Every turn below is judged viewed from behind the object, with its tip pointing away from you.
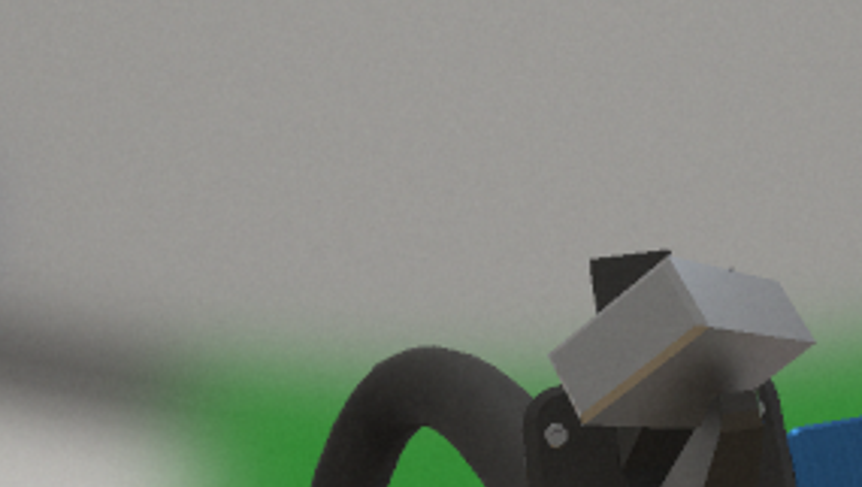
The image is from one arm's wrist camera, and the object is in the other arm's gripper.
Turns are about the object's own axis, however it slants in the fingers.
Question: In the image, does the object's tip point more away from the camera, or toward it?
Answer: Toward
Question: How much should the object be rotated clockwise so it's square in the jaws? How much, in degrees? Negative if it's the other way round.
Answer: -17.4
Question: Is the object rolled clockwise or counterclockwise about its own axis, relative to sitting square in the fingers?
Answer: Clockwise
